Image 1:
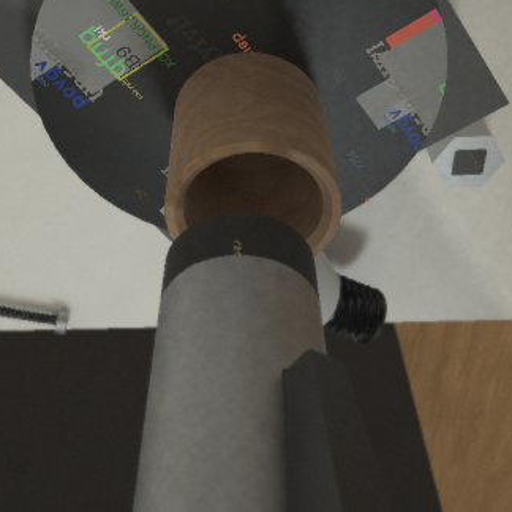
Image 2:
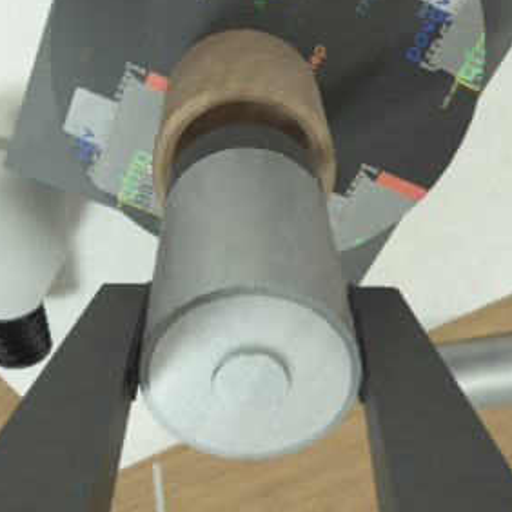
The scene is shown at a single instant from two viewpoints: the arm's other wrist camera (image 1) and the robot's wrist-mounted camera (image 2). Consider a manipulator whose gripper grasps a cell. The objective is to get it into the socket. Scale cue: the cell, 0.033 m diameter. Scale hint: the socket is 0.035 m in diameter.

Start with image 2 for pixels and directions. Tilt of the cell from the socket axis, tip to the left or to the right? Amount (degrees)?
0.2 deg left
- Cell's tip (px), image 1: (239, 268)
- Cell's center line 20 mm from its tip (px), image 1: (239, 343)
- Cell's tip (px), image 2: (244, 197)
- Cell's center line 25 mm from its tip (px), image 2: (246, 256)
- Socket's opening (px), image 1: (253, 214)
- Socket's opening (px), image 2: (243, 174)
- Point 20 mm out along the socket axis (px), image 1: (256, 275)
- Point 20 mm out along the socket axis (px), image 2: (244, 215)
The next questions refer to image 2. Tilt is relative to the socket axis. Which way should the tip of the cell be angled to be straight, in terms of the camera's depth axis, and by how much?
Toward the camera, 1.6°
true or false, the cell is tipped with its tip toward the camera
false
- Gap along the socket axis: 20.0 mm
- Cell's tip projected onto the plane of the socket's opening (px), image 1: (238, 207)
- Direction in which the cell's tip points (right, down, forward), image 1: [0.00, -0.51, 0.86]
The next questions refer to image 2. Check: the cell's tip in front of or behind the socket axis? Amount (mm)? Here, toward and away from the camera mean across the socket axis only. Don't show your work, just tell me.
4.4 mm in front
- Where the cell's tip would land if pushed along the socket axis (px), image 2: (243, 157)
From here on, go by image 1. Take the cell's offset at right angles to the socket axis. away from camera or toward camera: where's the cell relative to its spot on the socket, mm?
toward camera, 2.3 mm
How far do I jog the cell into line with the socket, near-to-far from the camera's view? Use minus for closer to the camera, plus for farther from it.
+2.3 mm
